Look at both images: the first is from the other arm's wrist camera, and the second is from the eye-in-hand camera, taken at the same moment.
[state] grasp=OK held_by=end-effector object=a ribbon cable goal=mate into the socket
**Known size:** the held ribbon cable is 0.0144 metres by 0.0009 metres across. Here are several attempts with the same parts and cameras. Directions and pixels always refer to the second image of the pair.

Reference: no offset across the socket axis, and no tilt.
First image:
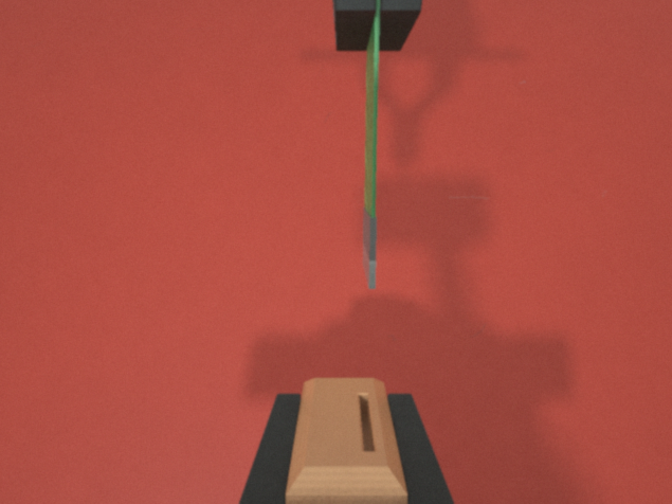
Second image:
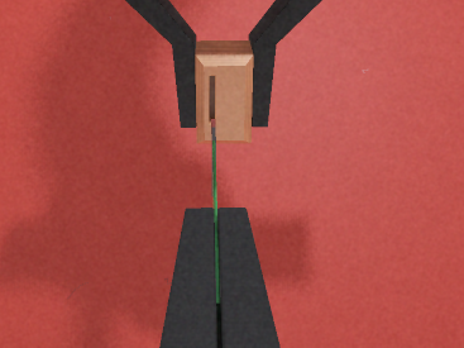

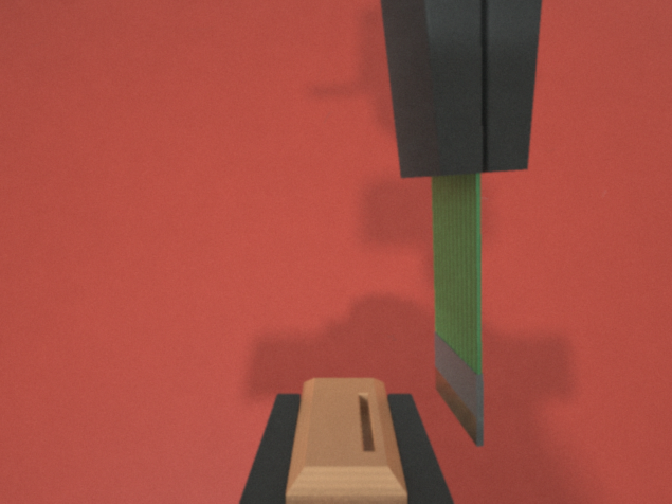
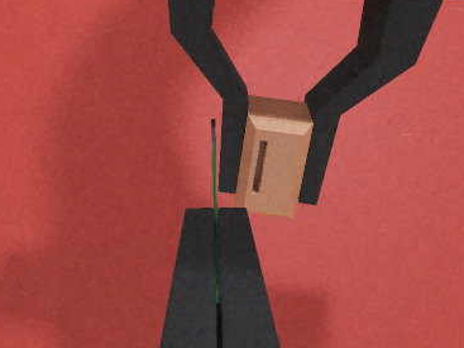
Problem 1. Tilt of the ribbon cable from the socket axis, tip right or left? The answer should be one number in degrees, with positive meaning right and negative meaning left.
-4

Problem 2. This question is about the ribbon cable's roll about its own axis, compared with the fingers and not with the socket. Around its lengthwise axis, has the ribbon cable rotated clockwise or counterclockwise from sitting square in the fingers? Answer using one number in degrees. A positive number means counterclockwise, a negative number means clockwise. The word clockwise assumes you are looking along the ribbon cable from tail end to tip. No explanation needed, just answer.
0

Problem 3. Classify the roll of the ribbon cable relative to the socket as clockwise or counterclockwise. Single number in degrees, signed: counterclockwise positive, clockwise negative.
7

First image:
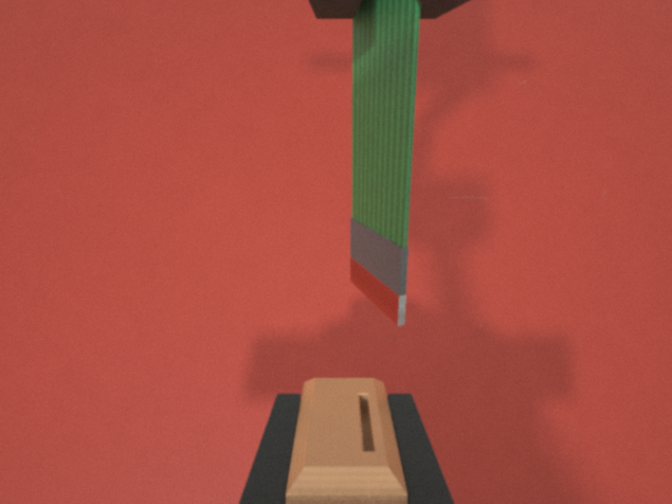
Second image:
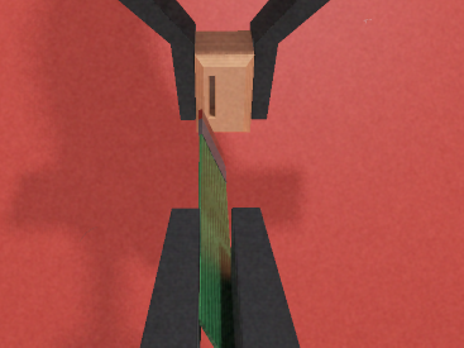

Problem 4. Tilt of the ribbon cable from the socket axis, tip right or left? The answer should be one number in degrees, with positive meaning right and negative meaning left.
-1

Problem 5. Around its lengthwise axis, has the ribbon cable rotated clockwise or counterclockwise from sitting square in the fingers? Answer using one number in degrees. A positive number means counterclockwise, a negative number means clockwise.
22

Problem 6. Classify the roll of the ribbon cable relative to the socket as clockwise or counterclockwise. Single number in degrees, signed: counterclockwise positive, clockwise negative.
22
